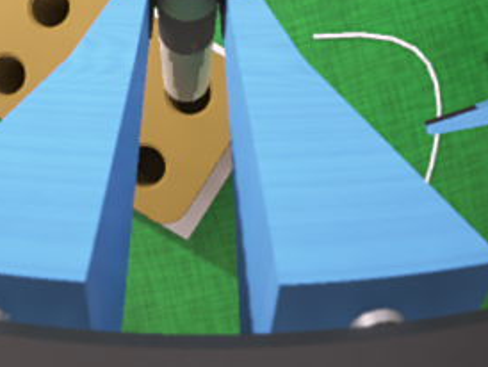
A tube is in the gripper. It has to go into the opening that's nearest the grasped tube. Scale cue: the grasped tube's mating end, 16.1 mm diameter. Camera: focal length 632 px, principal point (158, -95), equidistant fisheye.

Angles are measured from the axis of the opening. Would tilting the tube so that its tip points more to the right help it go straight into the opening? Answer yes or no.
yes
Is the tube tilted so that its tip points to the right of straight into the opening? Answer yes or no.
no
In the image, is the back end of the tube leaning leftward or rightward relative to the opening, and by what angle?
Rightward, 4°
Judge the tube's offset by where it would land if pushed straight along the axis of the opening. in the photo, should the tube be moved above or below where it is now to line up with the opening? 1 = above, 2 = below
2
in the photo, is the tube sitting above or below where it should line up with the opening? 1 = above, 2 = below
1
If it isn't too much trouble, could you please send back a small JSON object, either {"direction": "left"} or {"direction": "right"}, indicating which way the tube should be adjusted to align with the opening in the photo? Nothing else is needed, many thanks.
{"direction": "left"}
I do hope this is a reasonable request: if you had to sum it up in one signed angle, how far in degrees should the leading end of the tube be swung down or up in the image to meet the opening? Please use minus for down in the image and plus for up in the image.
+12°
